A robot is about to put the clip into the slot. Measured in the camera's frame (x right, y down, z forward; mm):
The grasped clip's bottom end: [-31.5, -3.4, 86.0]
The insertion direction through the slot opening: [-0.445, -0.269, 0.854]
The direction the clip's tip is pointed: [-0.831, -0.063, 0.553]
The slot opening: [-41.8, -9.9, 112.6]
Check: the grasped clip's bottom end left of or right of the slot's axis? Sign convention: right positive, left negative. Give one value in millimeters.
-3
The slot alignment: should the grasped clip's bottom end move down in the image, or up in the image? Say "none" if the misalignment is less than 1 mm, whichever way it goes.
down
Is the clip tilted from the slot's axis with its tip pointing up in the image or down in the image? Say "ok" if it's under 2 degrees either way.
down
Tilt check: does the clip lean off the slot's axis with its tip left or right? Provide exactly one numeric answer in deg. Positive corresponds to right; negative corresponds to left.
-30
